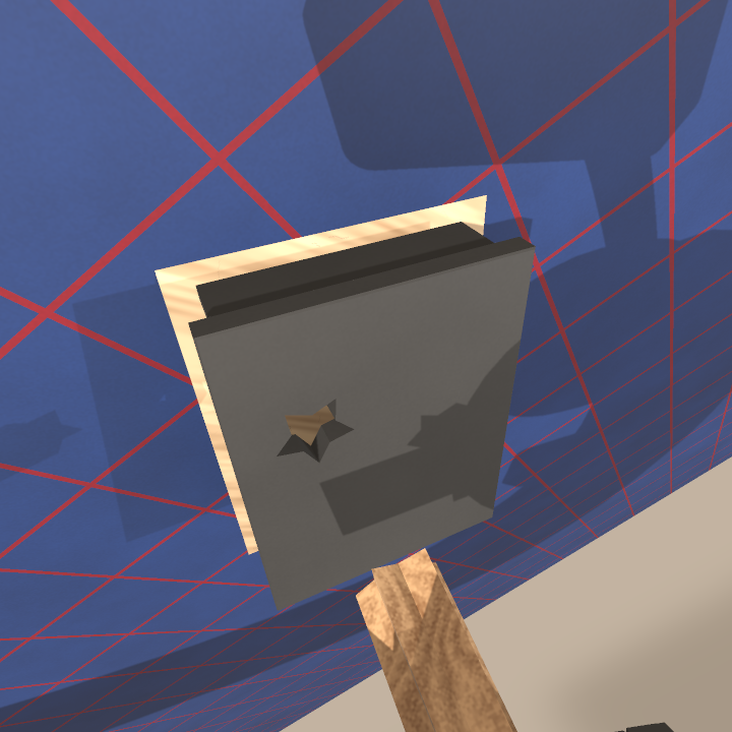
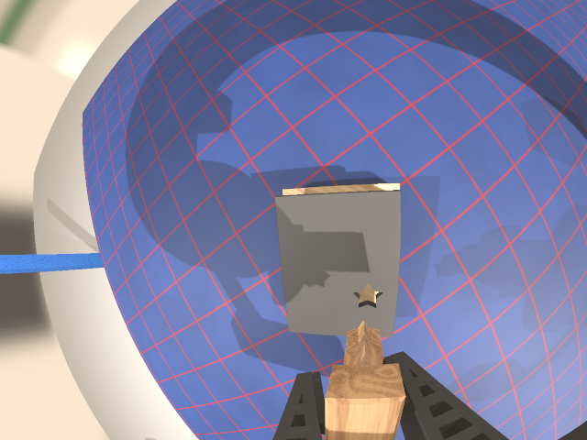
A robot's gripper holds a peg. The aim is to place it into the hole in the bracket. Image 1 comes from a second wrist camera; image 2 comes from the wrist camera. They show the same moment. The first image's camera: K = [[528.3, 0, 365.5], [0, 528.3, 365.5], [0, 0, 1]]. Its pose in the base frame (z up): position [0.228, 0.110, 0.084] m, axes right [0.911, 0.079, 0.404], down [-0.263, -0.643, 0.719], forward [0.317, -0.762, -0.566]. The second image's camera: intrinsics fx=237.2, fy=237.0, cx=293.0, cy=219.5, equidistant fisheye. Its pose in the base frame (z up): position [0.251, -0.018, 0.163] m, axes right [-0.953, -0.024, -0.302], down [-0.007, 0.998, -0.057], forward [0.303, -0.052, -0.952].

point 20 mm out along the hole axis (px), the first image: (352, 505)
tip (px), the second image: (363, 334)
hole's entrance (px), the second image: (367, 297)
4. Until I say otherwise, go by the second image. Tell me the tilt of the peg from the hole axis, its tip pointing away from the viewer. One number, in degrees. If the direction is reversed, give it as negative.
10
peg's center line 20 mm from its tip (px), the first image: (457, 714)
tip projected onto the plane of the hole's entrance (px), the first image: (321, 431)
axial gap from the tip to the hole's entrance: 34.9 mm
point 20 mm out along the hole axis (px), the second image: (367, 316)
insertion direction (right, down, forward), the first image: [-0.40, -0.55, 0.73]
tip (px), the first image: (397, 573)
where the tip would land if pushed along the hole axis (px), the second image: (365, 297)
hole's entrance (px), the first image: (314, 433)
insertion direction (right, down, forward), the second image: [0.29, -0.18, 0.94]
